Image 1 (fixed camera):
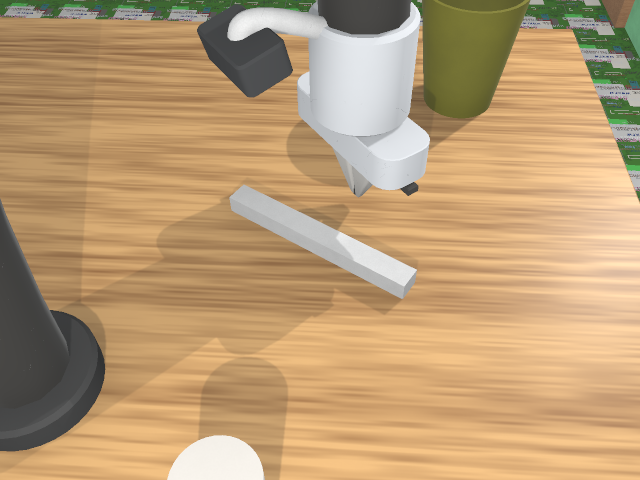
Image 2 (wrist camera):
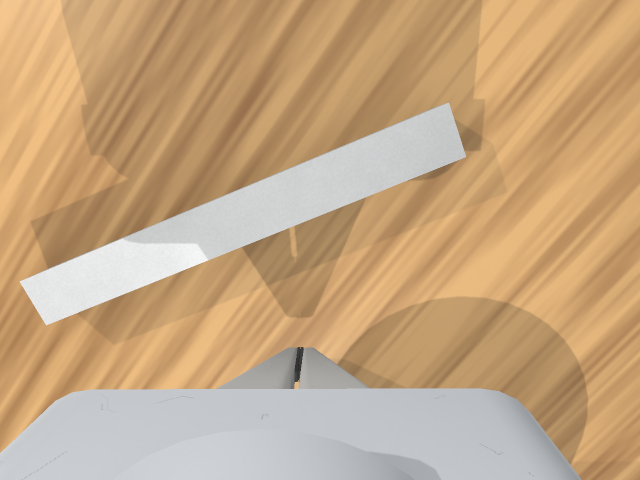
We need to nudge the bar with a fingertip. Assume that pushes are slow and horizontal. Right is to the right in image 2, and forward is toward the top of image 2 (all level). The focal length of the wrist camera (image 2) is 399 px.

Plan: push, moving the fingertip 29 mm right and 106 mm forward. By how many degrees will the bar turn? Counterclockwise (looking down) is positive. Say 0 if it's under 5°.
25

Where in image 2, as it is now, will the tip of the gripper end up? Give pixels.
[388, 44]

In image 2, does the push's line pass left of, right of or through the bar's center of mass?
Right of it

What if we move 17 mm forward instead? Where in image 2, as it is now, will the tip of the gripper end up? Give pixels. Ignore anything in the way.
[300, 308]

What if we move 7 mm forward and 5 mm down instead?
[301, 329]

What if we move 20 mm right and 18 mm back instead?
[352, 395]

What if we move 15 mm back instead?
[301, 387]
